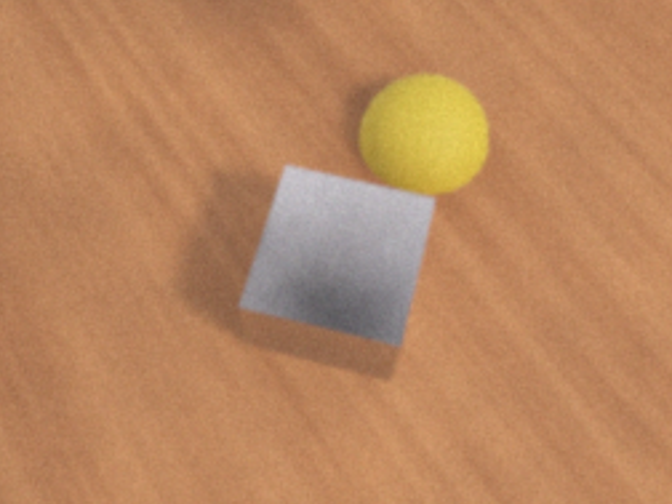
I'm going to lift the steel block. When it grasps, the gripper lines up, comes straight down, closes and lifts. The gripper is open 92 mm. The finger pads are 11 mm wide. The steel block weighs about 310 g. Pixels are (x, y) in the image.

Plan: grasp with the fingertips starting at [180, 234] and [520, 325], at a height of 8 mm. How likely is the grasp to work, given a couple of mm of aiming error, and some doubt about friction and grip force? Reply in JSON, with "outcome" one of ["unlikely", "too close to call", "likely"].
{"outcome": "likely"}
